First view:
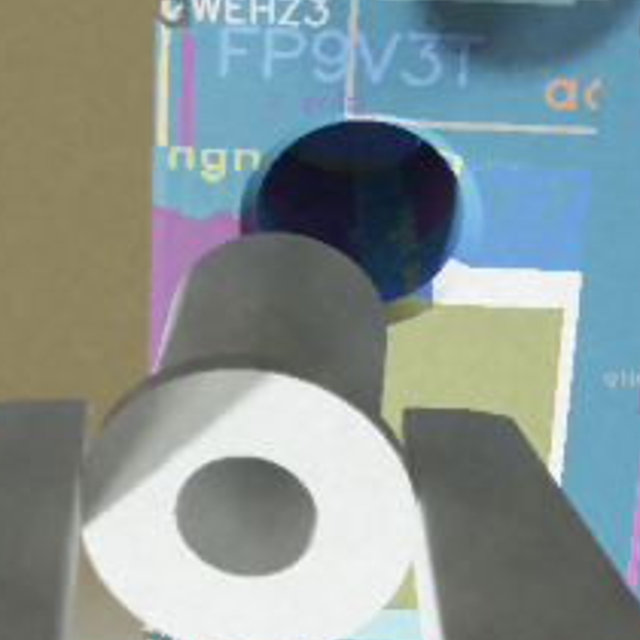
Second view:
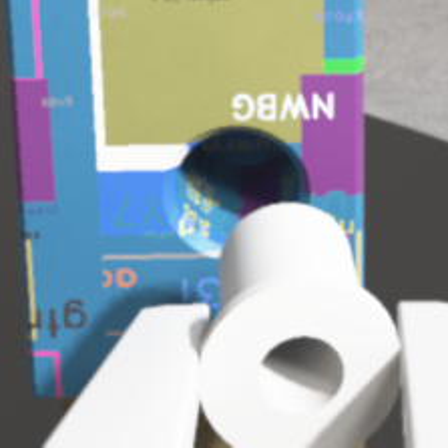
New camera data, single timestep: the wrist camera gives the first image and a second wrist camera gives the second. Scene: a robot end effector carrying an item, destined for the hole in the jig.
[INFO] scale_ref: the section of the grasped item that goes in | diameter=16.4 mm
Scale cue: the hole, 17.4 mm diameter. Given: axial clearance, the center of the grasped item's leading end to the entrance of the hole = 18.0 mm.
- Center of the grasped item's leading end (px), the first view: (278, 329)
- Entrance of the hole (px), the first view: (360, 222)
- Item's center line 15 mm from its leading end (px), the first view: (258, 443)
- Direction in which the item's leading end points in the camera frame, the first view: [0.10, -0.35, 0.93]
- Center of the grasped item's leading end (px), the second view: (285, 264)
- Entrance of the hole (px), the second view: (236, 193)
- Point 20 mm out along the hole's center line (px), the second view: (229, 271)
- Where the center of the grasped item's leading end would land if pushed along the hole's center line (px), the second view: (286, 195)
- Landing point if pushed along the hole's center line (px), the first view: (278, 215)

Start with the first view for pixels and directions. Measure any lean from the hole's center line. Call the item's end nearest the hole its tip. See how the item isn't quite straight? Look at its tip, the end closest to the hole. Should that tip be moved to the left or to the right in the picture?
Left
